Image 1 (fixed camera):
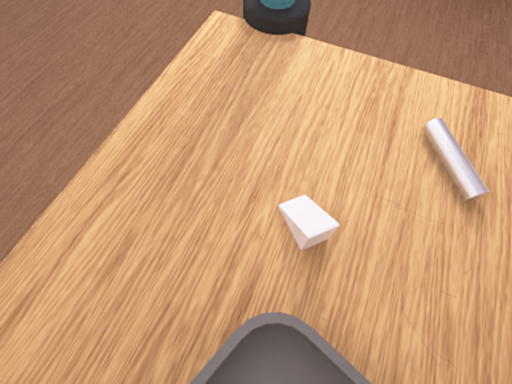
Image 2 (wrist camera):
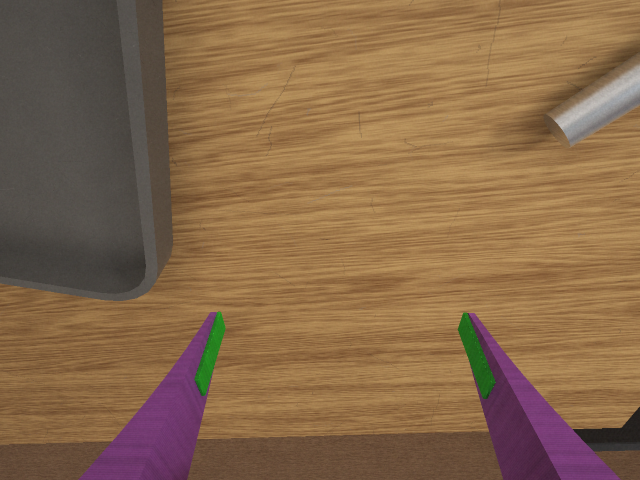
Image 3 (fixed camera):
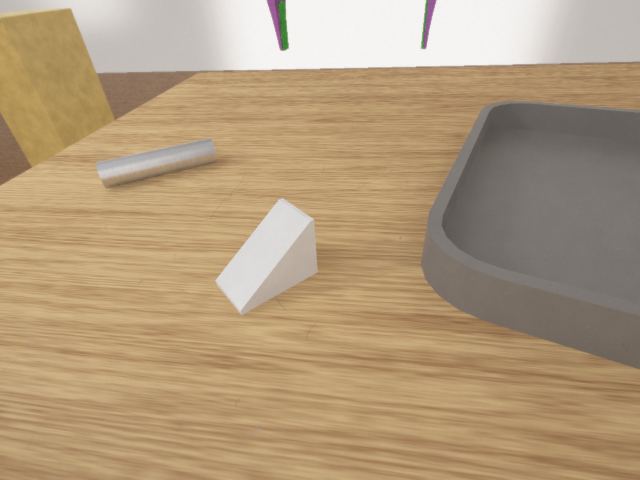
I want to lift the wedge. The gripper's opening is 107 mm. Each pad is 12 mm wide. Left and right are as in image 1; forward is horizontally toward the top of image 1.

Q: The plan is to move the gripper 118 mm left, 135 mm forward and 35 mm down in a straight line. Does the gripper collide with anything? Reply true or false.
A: false
